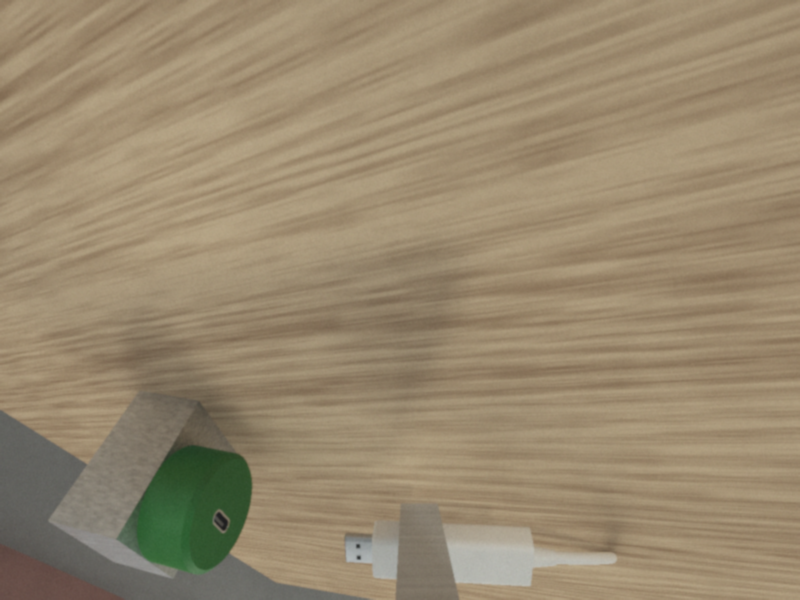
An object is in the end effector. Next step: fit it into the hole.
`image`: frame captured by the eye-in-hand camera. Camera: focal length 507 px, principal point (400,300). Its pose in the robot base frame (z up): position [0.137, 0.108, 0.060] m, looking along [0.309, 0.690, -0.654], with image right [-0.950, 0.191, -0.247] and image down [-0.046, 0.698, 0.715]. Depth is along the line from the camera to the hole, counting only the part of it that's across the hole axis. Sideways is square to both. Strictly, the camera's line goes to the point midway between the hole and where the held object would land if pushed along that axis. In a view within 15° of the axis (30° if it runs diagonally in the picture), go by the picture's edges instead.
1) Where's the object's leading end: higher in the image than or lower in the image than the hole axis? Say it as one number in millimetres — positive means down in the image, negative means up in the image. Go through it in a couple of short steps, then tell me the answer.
Leading end at (345,547), hole at (221,521)
Gap along the axis ≈ 36.9 mm
Pushed straight in, it lands at (215,515)
Its miss has a component of 4.0 px up in the image
Scale that way ≈ 4.22 px/mm
Offset = 4.0 / 4.22 = 0.9 mm
=> -0.9
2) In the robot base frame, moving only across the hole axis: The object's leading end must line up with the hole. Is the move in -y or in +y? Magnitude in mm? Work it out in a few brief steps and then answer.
Move down in the image ≈ 0.9 mm, along [0.02, 0.26, 0.97]
Move away from the camera ≈ 4.1 mm, along [0.07, 0.96, -0.26]
y: 0.9 × 0.26 + 4.1 × 0.96 = 4.2 mm
=> +y, 4.2 mm
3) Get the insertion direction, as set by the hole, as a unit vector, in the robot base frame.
[1.00, -0.08, 0.00]
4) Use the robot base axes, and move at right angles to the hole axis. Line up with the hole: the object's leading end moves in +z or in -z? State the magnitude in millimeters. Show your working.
Move down in the image ≈ 0.9 mm, along [0.02, 0.26, 0.97]
Move away from the camera ≈ 4.1 mm, along [0.07, 0.96, -0.26]
z: 0.9 × 0.97 + 4.1 × -0.26 = -0.2 mm
=> -z, 0.2 mm
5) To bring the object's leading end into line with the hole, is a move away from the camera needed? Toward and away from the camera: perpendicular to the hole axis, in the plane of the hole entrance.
Yes
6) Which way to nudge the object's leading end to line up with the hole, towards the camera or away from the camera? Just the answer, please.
Away
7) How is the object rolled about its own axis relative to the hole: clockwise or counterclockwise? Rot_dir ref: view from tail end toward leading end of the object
Clockwise
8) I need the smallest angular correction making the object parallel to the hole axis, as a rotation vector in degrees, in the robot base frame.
[1, 11, 4]
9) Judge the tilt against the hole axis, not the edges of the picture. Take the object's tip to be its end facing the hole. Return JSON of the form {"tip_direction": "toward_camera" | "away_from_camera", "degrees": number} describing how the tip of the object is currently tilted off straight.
{"tip_direction": "toward_camera", "degrees": 7}
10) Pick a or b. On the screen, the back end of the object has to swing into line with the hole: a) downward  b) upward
a
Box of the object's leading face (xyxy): [344, 532, 347, 561]
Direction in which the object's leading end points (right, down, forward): [-1.00, -0.01, 0.07]
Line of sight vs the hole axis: 61°
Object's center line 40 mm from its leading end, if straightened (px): (511,586)
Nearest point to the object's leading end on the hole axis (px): (349,552)
